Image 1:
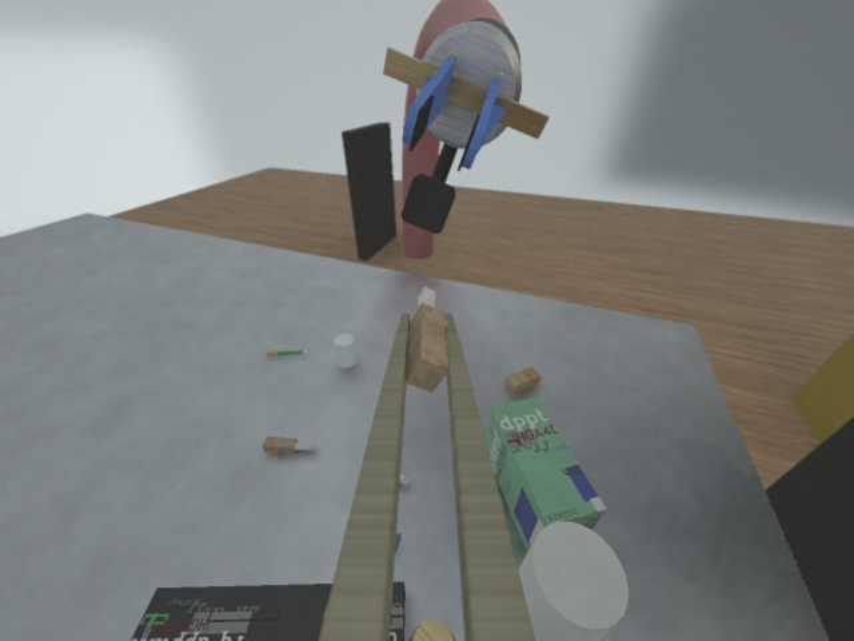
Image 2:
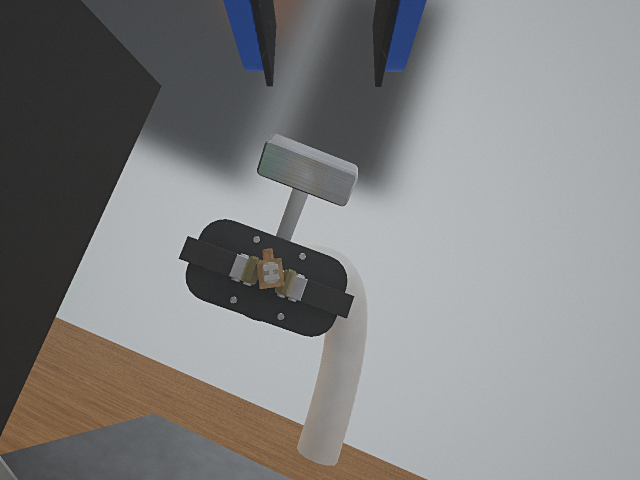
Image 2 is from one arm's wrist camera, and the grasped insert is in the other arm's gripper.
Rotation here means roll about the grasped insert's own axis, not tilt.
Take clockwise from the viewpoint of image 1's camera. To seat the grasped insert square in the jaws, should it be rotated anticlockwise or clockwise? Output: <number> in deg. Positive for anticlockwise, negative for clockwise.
27
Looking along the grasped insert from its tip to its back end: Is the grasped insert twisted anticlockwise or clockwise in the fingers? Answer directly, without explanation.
Anticlockwise
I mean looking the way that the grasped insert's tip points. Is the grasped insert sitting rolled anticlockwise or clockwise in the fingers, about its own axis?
Clockwise
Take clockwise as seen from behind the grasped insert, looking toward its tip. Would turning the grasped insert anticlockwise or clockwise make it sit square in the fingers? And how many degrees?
27° anticlockwise
